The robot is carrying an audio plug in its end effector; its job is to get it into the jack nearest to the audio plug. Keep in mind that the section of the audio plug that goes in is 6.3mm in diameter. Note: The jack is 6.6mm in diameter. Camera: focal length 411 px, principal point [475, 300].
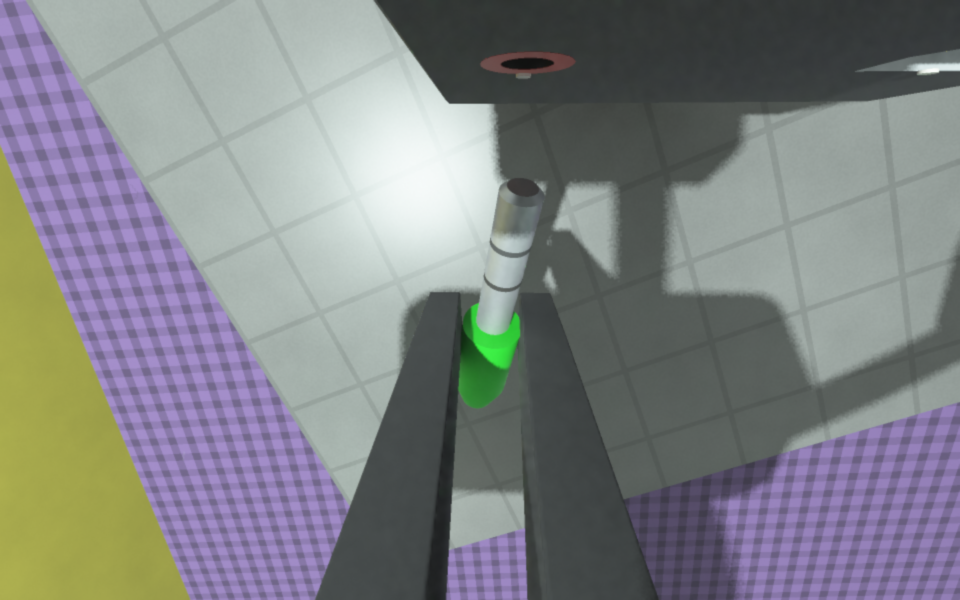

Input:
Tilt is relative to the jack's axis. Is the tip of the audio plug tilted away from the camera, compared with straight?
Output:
No
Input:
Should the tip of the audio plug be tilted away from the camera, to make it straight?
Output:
Yes
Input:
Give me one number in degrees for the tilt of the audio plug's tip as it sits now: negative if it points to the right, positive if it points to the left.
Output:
-9°
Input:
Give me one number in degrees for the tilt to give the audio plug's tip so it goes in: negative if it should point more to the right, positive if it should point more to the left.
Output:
+9°
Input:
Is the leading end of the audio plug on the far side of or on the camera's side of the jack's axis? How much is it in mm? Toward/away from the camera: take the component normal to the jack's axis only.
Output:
0 mm
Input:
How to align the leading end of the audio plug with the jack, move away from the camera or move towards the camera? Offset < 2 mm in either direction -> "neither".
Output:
neither
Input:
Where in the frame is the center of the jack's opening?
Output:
[527, 63]
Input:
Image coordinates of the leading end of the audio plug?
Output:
[523, 187]
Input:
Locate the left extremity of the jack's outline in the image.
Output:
[500, 64]
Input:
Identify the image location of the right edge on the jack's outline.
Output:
[554, 62]
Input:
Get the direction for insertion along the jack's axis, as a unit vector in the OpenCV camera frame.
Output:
[0.00, -0.95, -0.32]
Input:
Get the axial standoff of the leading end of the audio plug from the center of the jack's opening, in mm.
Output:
15 mm
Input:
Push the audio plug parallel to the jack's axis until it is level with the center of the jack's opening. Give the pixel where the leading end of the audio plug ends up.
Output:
[527, 63]
